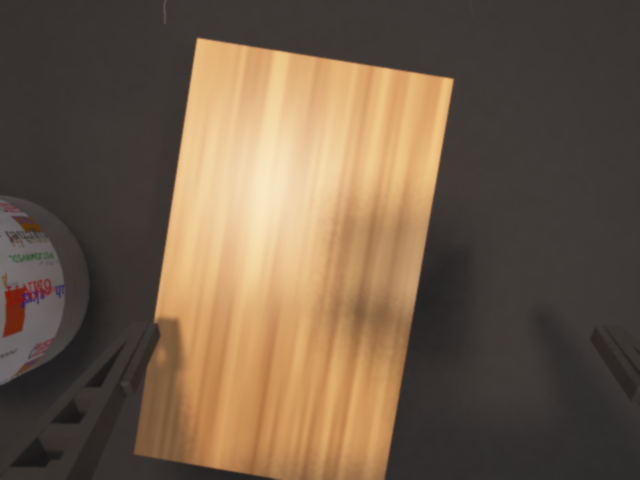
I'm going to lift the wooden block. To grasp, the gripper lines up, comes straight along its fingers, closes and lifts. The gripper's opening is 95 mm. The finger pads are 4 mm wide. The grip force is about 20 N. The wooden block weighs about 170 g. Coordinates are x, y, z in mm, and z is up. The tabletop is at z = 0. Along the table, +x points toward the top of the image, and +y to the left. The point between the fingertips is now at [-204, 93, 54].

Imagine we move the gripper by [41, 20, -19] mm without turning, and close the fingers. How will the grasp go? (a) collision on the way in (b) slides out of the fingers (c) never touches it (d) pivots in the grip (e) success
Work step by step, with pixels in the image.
Open fingertips: [111, 154] and [475, 155]
Their height above the table: 34 mm
Way in: clear.
The fingers overlap it by 12 mm from their tips.
Width at the pads: 62 mm
Once gripped, the pads press on it about 5° from head-on.
Weight: about 170 g
Center of mass: [296, 262]
The pads can hold that.
Answer: e
